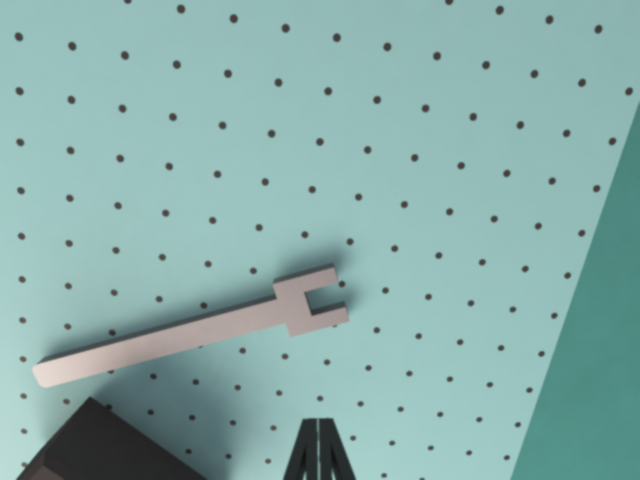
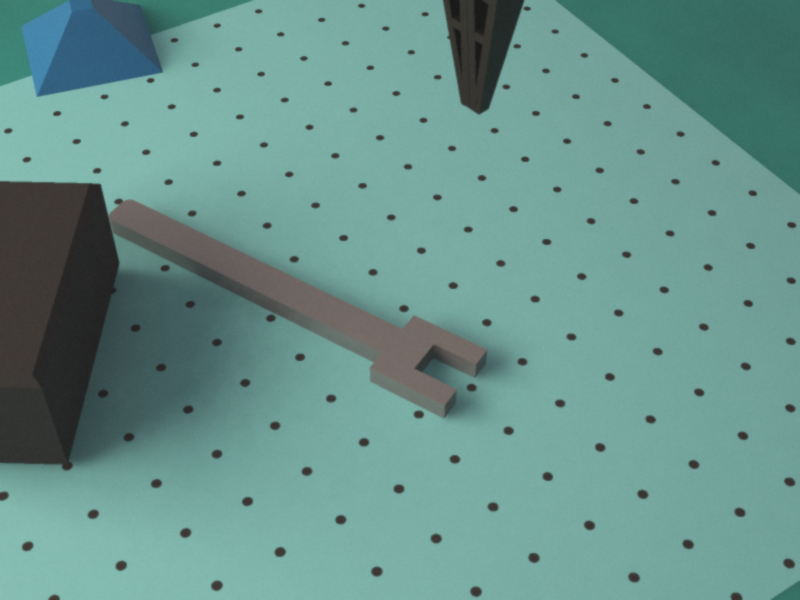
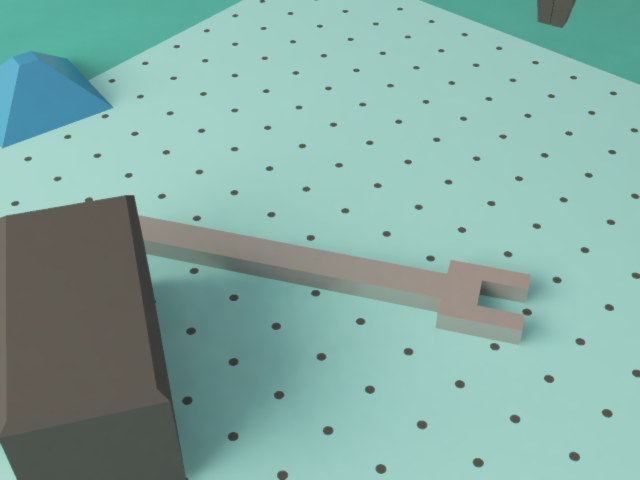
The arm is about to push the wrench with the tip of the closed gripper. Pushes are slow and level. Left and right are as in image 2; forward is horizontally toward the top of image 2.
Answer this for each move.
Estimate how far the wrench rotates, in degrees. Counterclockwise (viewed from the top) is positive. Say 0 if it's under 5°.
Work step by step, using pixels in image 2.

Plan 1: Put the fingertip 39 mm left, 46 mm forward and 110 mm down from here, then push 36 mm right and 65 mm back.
Center of mass: [297, 301]
Path: [356, 257] to [452, 390]
Looking along the push, its line passes 30 mm left of the center of mass.
Pushing on the left turns it clockwise.
Answer: -15
